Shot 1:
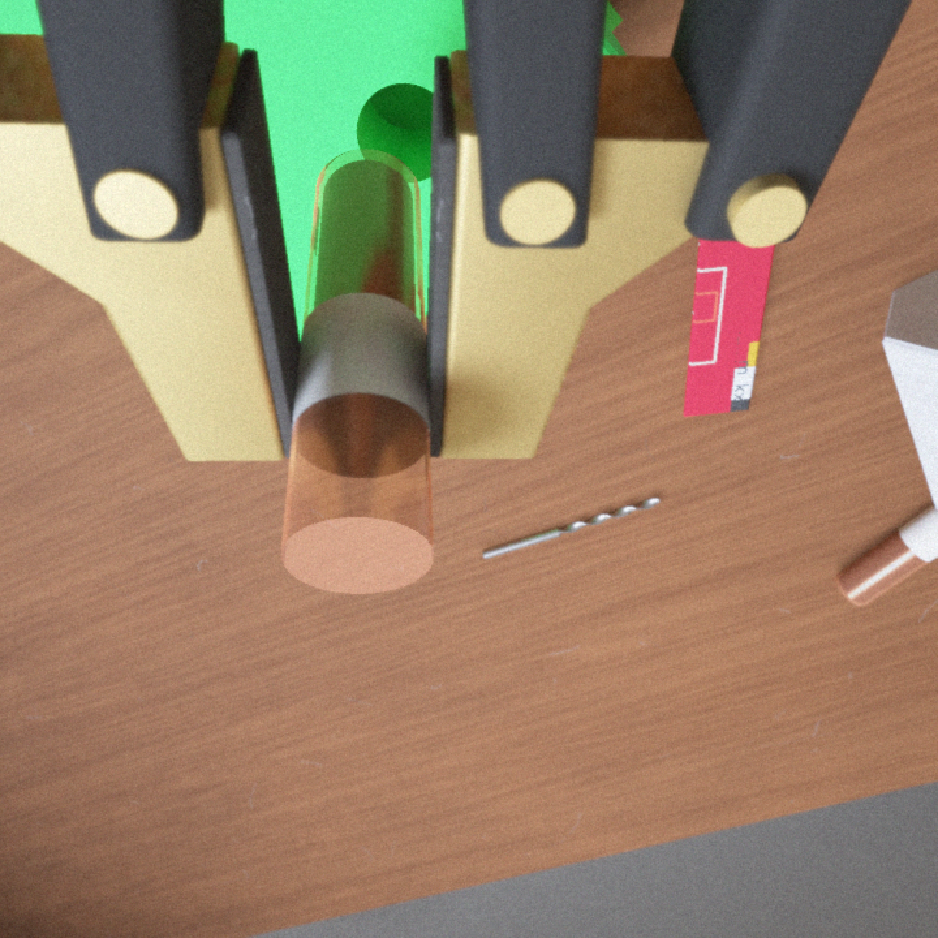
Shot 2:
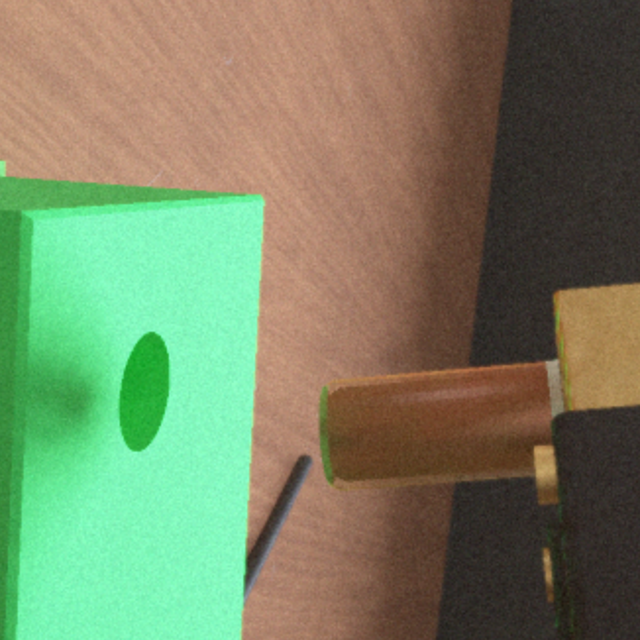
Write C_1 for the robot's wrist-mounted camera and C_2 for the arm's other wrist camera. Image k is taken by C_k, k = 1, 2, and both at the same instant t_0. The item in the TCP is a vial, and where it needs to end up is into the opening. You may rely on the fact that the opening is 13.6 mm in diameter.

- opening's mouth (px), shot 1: (405, 135)
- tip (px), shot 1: (368, 191)
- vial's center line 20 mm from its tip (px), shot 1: (365, 307)
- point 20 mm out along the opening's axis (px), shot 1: (401, 194)
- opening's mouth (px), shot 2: (145, 391)
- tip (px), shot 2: (327, 435)
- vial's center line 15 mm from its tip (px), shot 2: (461, 424)
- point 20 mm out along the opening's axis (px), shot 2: (315, 409)
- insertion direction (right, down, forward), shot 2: [-0.98, -0.07, 0.19]
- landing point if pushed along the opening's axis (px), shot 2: (152, 416)
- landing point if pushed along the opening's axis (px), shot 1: (377, 129)
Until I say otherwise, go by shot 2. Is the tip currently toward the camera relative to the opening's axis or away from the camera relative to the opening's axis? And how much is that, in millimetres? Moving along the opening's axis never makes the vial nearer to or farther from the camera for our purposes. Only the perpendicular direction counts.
2.8 mm away
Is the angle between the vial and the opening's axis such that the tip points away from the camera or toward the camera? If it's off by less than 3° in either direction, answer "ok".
toward
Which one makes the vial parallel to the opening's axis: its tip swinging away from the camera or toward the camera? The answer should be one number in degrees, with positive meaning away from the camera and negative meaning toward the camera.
5
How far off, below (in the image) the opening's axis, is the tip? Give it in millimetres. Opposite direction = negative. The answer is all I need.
2.7
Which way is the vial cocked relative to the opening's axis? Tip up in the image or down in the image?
down
